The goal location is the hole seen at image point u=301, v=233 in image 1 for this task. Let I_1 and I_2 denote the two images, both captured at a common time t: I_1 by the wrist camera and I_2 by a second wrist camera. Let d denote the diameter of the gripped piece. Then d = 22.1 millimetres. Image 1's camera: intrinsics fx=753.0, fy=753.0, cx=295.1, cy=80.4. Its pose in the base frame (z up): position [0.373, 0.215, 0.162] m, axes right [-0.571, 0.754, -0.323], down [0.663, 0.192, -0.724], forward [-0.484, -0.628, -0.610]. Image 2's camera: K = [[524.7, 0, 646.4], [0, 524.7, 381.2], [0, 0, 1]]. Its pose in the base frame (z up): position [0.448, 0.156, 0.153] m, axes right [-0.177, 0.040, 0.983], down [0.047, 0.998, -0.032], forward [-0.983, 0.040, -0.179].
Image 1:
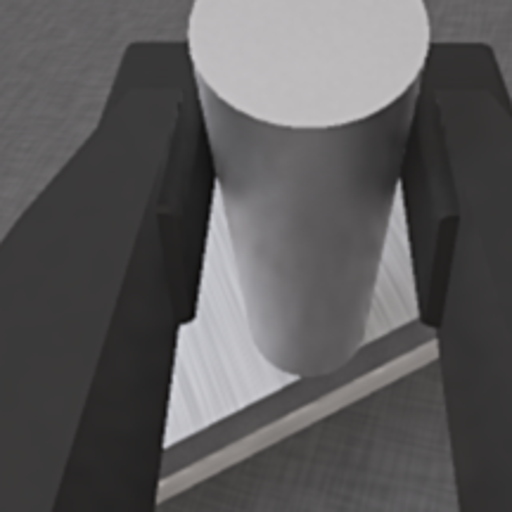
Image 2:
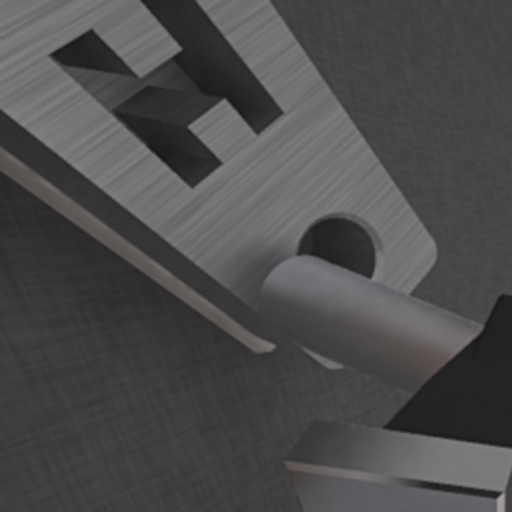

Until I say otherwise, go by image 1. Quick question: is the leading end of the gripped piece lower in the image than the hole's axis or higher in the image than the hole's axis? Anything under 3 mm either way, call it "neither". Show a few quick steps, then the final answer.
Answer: Tip at x=307, y=315, hole at x=301, y=233
Gap along the axis ≈ 5.7 mm
Pushed straight in, it lands at x=312, y=320
Its miss has a component of 88.1 px toward the bottom of the picture
Scale that way ≈ 5.07 px/mm
Offset = 88.1 / 5.07 = 17.4 mm
Answer: Lower
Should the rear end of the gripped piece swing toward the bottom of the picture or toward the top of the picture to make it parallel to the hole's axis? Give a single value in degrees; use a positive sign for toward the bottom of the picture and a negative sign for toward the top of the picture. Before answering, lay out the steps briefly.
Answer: Tip at x=307, y=315
50 mm back along its center line: x=307, y=196
If it were straight, that would be at x=242, y=238
The difference has a component of 41.0 px toward the top of the picture
At about 7.45 px/mm, that's 41.0 / 7.45 = 5.5 mm
Its rear end leans asin(5.5 / 50) = 6° that way, so its tip points toward the bottom of the picture
Answer: 6
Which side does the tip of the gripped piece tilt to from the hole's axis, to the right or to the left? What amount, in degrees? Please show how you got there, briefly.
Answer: Tip at x=307, y=315
50 mm back along its center line: x=307, y=196
If it were straight, that would be at x=242, y=238
The difference has a component of 63.7 px to the right
At about 7.56 px/mm, that's 63.7 / 7.56 = 8.4 mm
Its rear end leans asin(8.4 / 50) = 10° that way, so its tip points to the left
Answer: 10 deg left
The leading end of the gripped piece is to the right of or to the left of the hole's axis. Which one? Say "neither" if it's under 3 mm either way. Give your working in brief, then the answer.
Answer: Tip at x=307, y=315, hole at x=301, y=233
Gap along the axis ≈ 5.7 mm
Pushed straight in, it lands at x=312, y=320
Its miss has a component of 9.9 px to the right
Scale that way ≈ 4.98 px/mm
Offset = 9.9 / 4.98 = 2.0 mm
Answer: neither
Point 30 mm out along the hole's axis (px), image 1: x=271, y=181
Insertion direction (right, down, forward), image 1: [0.18, 0.47, 0.87]
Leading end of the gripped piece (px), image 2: x=300, y=297
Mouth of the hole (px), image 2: x=343, y=261
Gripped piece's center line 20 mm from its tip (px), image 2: x=365, y=325
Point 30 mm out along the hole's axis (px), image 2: x=422, y=286
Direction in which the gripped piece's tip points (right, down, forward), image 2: [-0.91, -0.37, 0.18]
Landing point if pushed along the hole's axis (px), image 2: x=286, y=292
